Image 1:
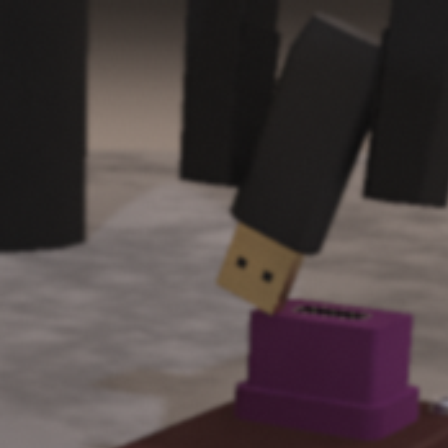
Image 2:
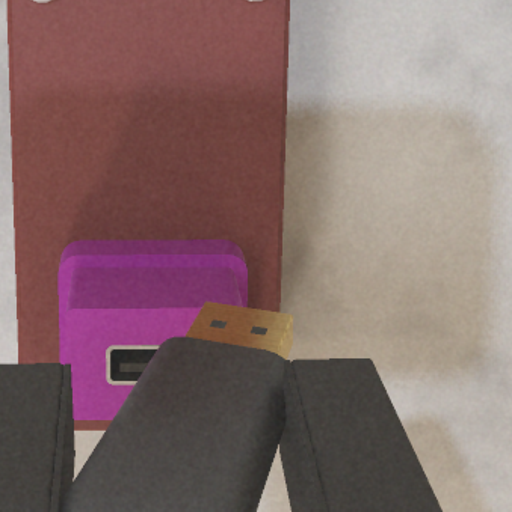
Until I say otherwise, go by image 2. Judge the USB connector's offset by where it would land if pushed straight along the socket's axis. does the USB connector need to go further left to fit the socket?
yes
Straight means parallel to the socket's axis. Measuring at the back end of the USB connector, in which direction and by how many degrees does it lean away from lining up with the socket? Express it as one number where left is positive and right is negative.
+20°
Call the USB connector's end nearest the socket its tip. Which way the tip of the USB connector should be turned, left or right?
It should be turned to the left.
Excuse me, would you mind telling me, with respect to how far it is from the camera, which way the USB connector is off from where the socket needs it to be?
Too near the camera
